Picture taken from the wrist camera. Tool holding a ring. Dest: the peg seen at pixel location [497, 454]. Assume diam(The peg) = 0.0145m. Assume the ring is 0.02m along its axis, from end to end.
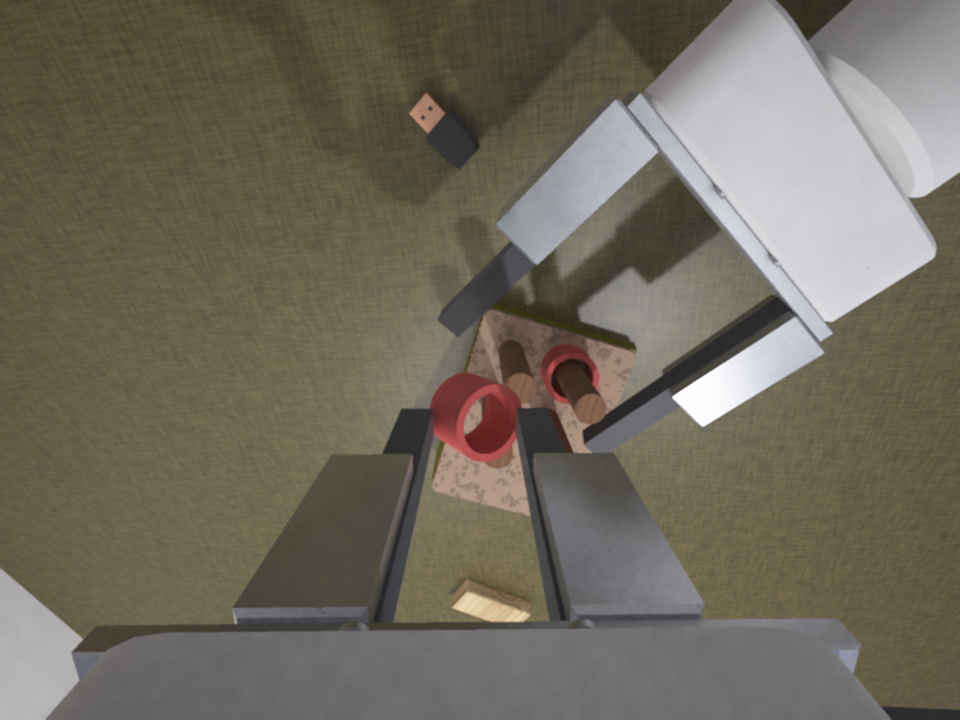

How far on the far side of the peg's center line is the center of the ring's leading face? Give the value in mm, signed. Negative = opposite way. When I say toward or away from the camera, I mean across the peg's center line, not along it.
-32

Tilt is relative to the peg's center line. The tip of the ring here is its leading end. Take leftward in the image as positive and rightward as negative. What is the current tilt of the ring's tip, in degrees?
34°
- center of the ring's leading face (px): [461, 408]
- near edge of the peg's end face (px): [497, 440]
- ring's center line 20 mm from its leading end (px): [490, 423]
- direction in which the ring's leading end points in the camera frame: [-0.56, -0.20, 0.80]
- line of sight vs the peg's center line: 27°
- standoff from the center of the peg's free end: 23 mm
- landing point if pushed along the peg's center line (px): [463, 389]
